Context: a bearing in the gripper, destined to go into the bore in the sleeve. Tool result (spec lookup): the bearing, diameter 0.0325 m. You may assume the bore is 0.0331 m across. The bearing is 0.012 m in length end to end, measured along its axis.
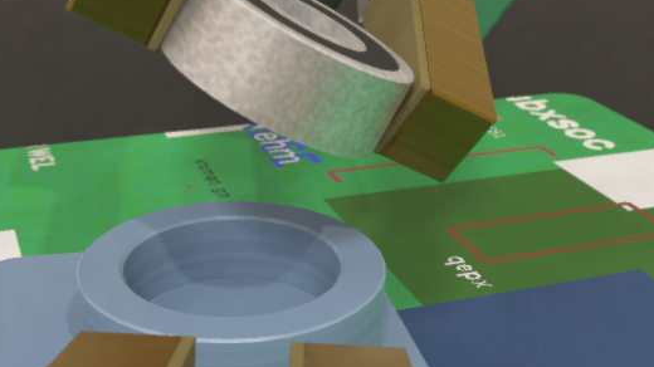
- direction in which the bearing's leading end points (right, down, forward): [-0.47, 0.79, 0.39]
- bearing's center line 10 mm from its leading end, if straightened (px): [269, 19]
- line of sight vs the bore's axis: 63.3°
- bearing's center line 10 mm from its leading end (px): [303, 27]
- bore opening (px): [232, 261]
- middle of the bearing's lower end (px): [269, 93]
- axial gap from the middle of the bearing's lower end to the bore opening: 27 mm
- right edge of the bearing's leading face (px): [372, 144]
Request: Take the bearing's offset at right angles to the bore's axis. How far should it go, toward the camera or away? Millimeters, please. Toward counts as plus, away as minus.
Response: -3 mm
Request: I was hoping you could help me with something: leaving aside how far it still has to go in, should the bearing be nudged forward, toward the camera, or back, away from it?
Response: back
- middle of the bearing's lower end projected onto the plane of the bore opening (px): [269, 271]
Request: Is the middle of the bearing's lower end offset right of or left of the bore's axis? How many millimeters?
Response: 6 mm right
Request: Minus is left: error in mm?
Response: 6 mm
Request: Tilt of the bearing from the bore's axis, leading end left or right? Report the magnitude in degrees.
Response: 26.9° left
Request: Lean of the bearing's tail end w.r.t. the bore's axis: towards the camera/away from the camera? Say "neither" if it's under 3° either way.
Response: neither
